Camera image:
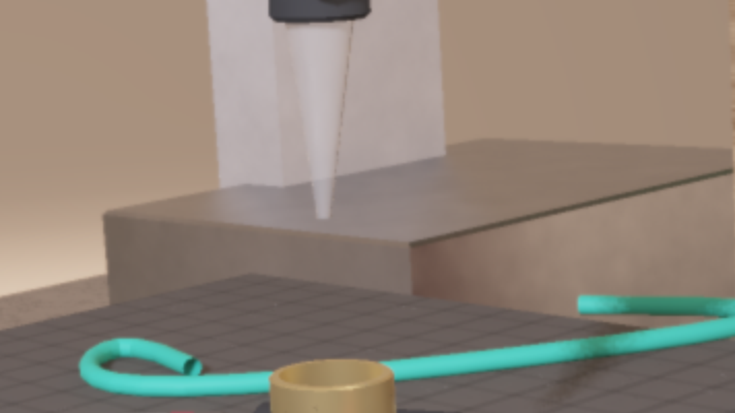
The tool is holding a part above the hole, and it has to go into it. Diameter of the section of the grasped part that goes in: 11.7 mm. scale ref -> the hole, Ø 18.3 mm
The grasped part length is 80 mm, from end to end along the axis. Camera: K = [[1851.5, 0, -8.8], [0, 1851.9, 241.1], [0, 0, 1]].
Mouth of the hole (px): (330, 373)
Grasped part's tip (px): (324, 217)
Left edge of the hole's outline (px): (278, 375)
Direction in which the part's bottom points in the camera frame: [0.05, 0.98, 0.18]
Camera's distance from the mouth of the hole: 33.4 cm
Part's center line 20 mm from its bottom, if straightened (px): (317, 103)
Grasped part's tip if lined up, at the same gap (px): (321, 218)
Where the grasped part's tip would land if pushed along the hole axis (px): (333, 371)

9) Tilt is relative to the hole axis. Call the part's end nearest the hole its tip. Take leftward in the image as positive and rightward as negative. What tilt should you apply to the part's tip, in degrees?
-2°

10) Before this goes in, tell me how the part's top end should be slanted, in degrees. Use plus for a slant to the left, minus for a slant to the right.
+2°
